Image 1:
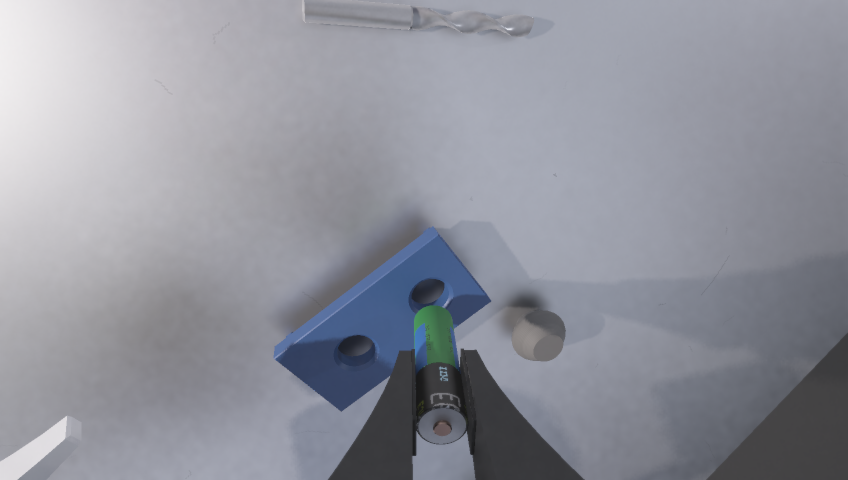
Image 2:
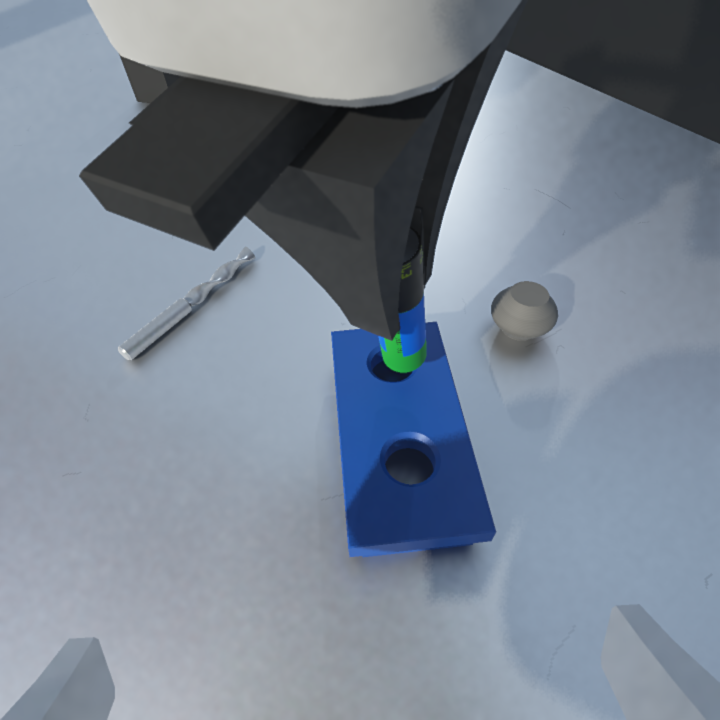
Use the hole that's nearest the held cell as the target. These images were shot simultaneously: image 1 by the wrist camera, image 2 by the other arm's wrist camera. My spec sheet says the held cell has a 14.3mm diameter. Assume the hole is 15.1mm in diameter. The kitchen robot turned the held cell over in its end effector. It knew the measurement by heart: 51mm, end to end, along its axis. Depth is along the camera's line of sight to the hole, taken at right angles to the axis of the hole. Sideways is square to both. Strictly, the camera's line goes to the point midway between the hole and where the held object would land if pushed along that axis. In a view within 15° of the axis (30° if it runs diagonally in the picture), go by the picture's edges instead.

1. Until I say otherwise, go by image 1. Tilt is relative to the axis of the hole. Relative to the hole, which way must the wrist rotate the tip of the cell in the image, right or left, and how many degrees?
Left, 10 degrees
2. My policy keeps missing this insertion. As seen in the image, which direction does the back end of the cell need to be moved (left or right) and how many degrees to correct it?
Right, 10 degrees
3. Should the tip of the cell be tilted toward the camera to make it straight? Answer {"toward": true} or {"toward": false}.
{"toward": true}
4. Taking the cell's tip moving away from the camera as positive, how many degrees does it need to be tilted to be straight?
-5°
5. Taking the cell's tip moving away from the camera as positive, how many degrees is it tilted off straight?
5°
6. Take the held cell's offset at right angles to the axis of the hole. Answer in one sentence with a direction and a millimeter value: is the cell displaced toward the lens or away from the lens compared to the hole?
It is displaced 4.1 mm away from the lens.
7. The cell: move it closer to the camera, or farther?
Closer
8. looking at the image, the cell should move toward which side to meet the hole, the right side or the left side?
the right side
